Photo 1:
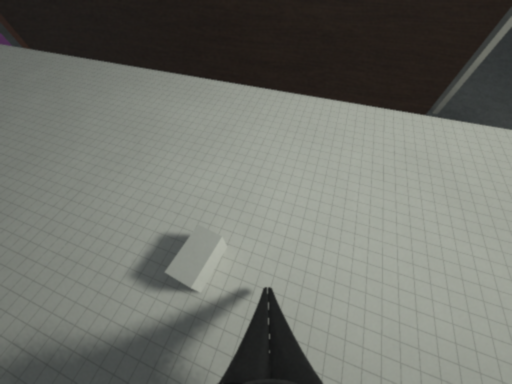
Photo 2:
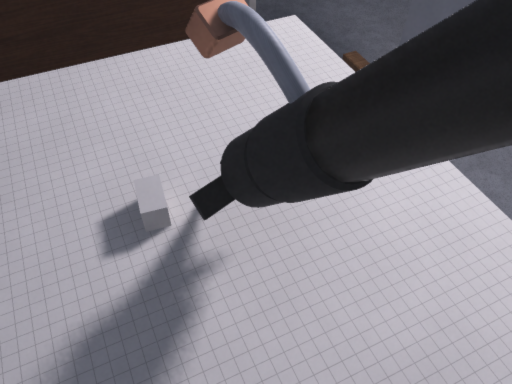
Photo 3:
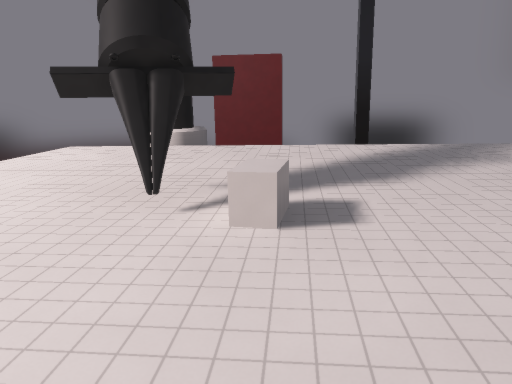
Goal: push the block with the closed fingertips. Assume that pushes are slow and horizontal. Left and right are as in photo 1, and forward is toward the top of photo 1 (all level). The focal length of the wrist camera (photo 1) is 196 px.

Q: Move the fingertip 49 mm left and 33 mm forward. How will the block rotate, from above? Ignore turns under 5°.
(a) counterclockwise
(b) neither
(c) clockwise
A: a

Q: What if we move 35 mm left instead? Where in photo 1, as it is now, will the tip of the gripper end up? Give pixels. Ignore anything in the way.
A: (220, 289)

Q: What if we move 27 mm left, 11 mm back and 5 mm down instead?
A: (230, 308)

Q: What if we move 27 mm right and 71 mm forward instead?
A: (294, 203)

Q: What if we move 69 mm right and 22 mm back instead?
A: (374, 325)

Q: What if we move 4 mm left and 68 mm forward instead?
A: (260, 206)
